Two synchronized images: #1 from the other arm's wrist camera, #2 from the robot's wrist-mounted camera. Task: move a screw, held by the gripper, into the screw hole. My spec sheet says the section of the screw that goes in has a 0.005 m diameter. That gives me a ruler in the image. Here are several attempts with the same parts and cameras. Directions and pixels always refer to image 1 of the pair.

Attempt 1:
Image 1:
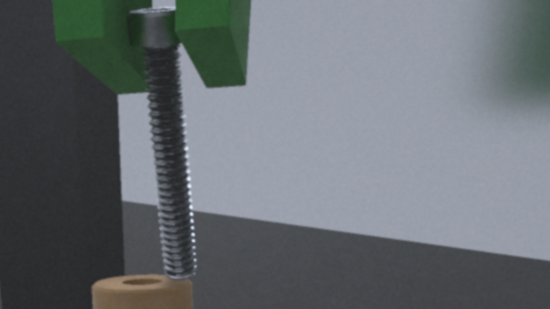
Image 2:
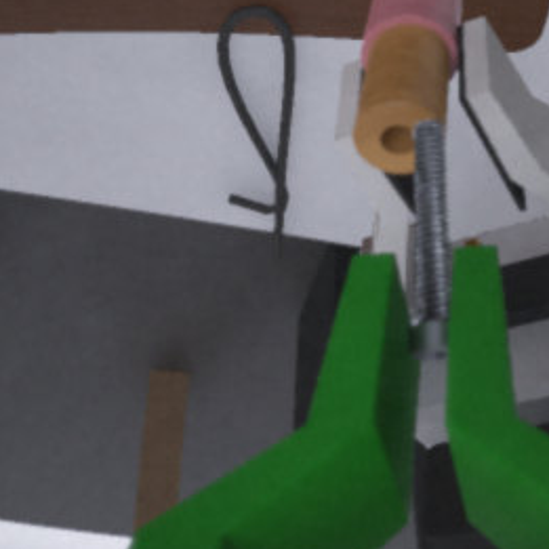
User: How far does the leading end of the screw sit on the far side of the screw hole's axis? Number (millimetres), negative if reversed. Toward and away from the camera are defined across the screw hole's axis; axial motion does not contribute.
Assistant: +1.5
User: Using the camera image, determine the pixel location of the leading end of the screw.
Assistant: (180, 272)
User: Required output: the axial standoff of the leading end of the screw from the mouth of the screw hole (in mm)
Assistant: 0.9 mm

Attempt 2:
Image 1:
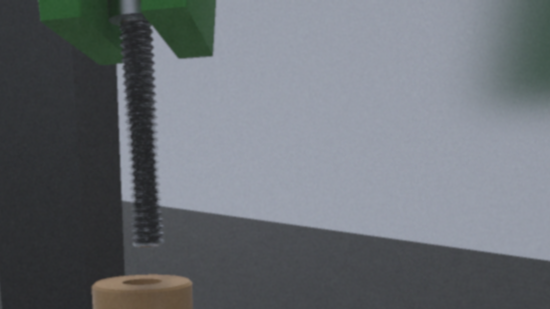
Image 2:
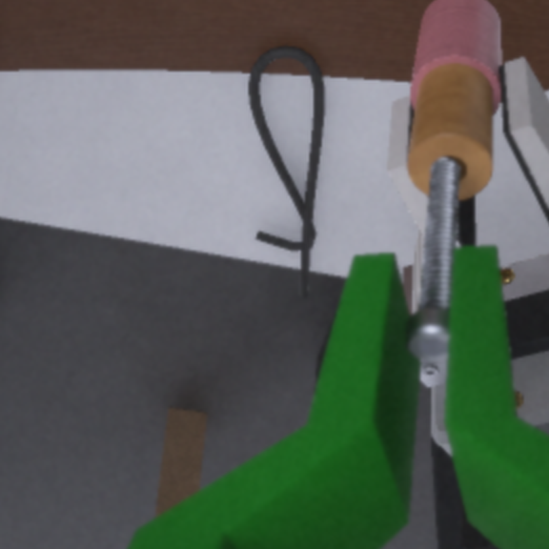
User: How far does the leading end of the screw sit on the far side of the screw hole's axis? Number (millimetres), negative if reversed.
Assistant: +4.0
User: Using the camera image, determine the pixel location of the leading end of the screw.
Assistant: (148, 244)
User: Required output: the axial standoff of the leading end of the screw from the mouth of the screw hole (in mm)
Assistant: 5.1 mm

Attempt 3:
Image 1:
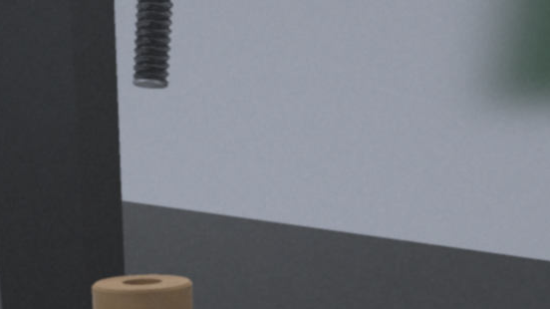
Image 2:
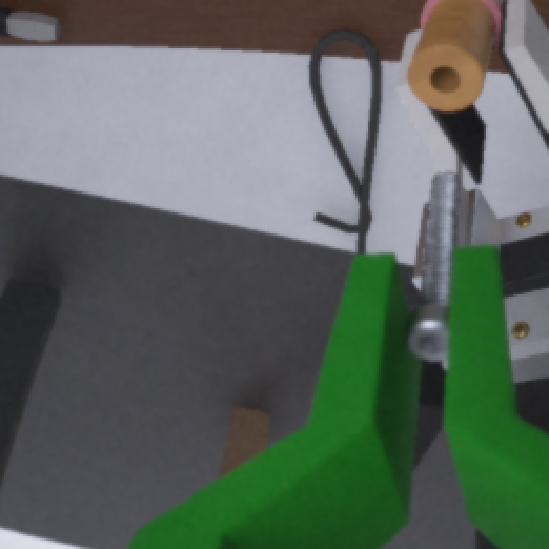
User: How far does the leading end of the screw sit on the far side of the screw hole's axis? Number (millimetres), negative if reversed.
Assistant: -5.0
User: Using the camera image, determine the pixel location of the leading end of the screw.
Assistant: (150, 86)
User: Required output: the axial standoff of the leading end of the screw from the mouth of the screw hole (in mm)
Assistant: 27.1 mm
